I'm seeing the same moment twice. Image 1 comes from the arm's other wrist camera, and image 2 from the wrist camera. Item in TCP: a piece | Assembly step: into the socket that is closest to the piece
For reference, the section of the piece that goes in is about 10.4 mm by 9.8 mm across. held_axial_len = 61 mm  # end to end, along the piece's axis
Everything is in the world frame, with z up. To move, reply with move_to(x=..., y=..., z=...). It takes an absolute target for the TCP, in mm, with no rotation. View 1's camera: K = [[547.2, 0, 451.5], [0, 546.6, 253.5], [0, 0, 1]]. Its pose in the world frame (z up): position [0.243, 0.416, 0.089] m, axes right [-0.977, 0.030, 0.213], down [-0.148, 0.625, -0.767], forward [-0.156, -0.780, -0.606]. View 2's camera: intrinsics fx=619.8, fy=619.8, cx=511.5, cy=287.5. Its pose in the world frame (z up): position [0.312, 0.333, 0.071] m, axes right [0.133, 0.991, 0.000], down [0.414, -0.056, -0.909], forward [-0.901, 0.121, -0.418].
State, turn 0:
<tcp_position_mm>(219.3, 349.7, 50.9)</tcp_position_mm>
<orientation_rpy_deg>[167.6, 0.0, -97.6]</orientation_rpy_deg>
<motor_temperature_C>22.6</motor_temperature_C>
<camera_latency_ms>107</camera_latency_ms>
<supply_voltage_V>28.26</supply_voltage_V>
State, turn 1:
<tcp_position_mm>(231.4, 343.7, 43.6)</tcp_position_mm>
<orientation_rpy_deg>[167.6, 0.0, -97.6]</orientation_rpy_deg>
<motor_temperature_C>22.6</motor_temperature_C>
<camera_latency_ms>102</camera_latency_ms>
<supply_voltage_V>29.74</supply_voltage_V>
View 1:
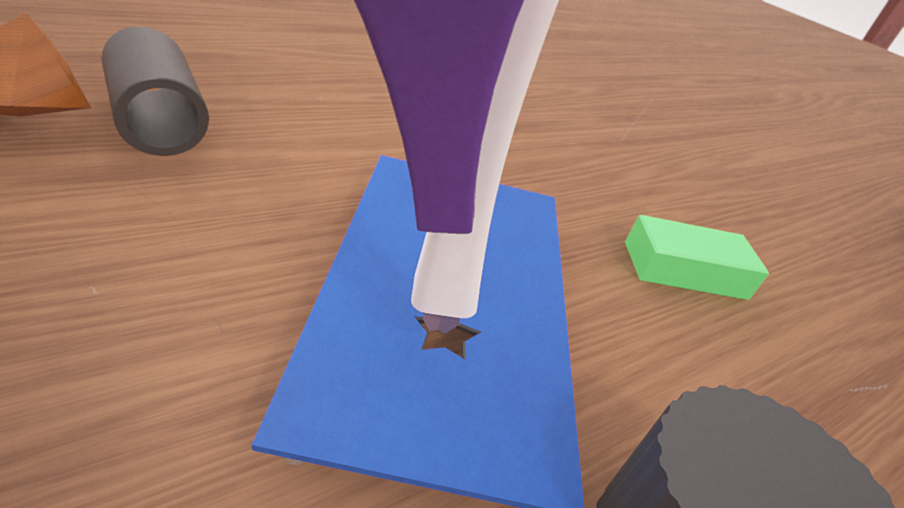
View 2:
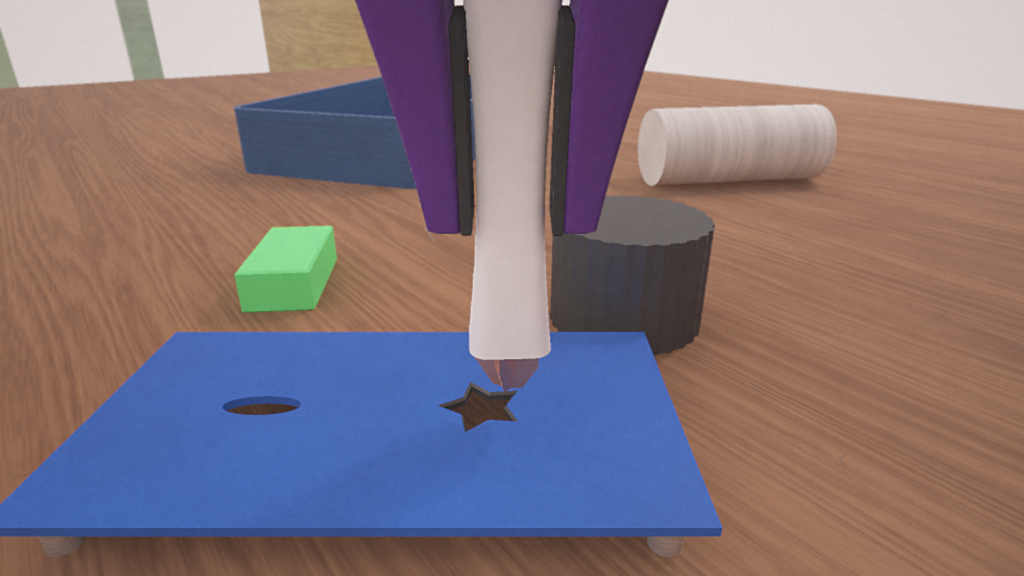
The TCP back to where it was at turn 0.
move_to(x=219.3, y=349.7, z=50.9)
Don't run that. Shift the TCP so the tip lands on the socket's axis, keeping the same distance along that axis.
move_to(x=228.3, y=339.5, z=43.6)
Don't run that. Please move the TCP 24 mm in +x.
move_to(x=255.4, y=343.7, z=43.6)
